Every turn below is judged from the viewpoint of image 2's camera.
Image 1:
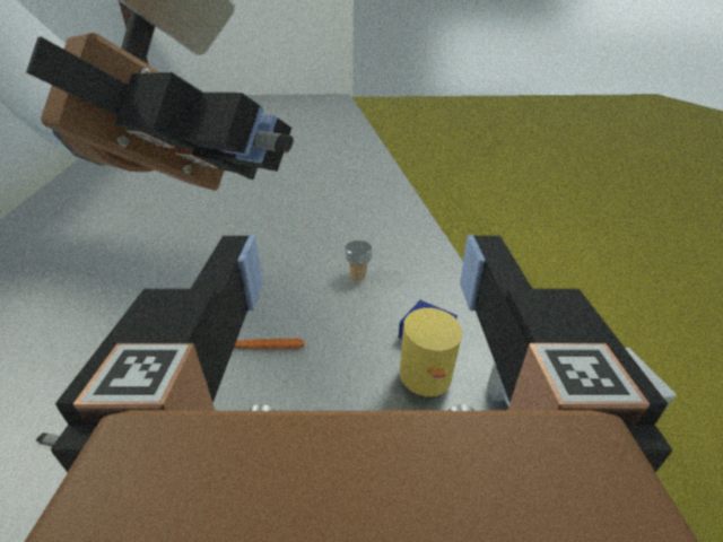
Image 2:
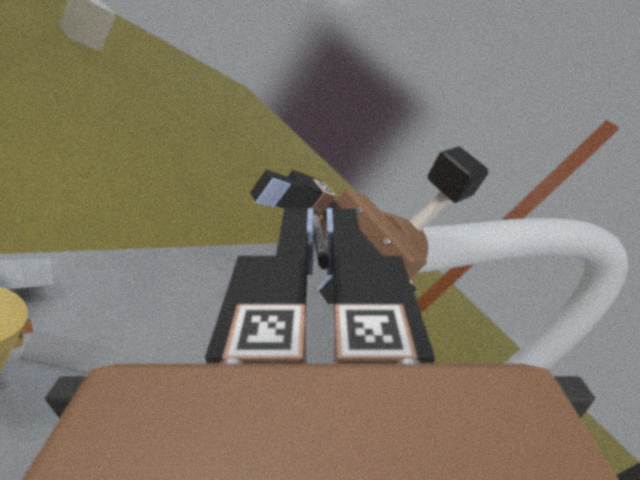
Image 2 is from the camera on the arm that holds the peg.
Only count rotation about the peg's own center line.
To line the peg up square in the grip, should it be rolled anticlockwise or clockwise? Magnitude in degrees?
Clockwise, 8 degrees
